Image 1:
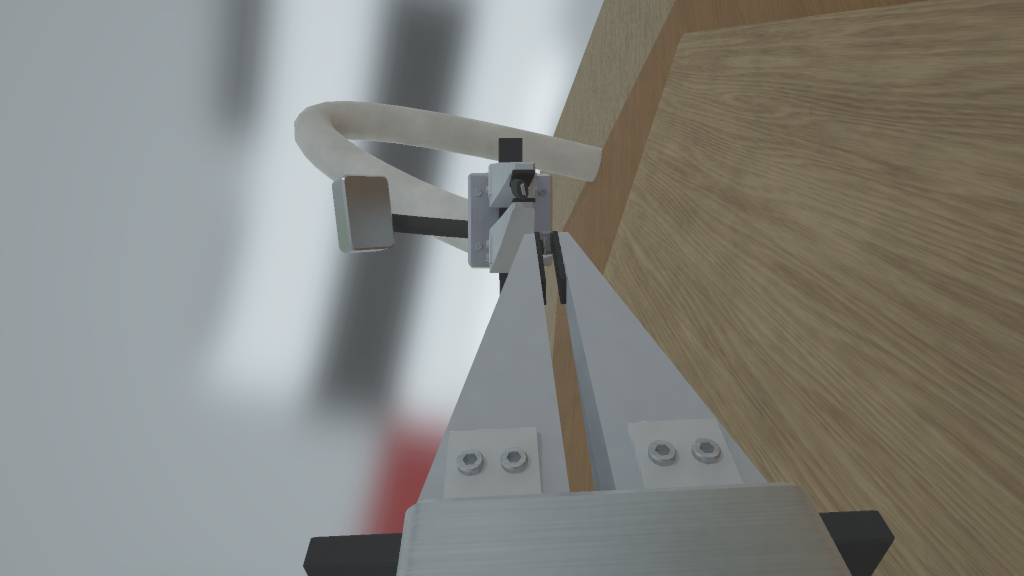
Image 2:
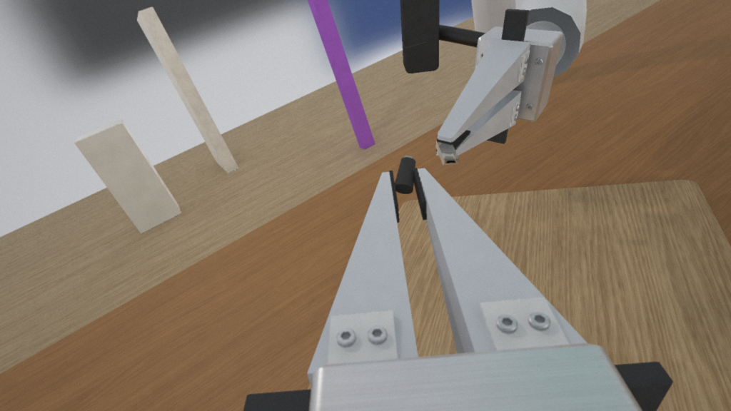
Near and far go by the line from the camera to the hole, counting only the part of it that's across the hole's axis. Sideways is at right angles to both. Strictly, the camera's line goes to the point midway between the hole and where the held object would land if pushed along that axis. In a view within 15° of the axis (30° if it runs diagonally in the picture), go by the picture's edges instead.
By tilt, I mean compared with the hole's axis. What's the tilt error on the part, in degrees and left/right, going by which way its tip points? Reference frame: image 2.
10° right
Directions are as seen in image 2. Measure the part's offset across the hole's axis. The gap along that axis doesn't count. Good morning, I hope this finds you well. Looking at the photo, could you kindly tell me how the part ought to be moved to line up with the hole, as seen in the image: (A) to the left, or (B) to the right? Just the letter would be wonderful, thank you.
B
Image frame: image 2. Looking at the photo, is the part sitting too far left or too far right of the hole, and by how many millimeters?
Too far left, 20 mm
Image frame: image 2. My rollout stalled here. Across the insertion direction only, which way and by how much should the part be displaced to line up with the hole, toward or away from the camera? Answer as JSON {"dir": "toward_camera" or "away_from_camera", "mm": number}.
{"dir": "away_from_camera", "mm": 12}
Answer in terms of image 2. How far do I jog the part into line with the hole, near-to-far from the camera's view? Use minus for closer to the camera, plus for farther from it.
+12 mm
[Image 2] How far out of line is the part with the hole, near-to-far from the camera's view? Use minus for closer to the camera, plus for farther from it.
-12 mm
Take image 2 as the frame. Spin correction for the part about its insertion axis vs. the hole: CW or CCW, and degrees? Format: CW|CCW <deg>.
CCW 9
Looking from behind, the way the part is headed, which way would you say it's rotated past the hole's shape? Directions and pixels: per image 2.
Clockwise.
